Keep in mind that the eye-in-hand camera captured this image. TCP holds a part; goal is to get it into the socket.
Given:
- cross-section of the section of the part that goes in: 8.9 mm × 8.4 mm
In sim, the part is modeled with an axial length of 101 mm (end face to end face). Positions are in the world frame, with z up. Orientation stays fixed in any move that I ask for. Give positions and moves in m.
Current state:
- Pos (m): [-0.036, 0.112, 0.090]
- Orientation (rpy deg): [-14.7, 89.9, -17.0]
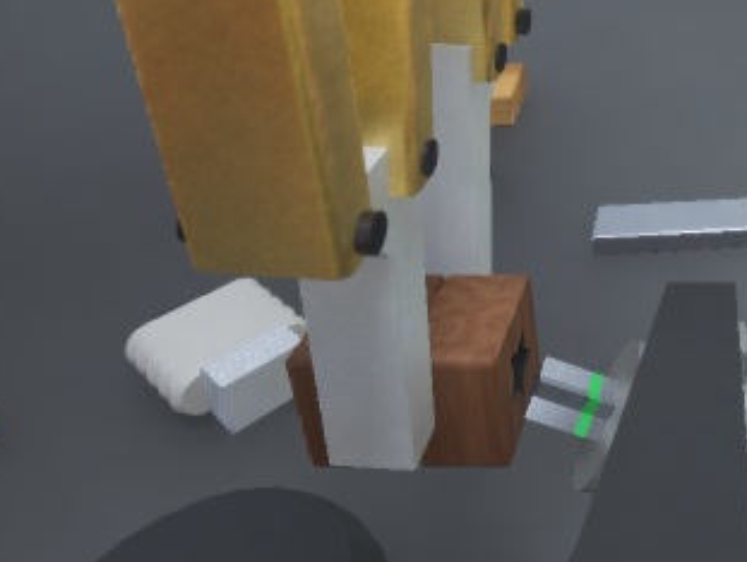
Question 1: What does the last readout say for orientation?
[-14.7, 89.9, -17.0]
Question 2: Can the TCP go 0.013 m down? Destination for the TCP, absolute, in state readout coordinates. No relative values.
[-0.036, 0.112, 0.077]
